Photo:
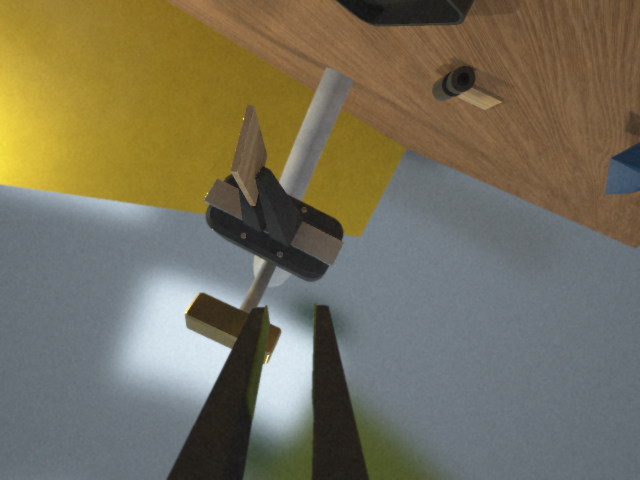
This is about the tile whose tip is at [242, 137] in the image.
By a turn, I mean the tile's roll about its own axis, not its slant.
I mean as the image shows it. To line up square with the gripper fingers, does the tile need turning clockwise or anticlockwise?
Clockwise
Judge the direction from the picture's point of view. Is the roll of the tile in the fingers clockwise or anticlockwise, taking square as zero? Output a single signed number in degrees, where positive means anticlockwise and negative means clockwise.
16
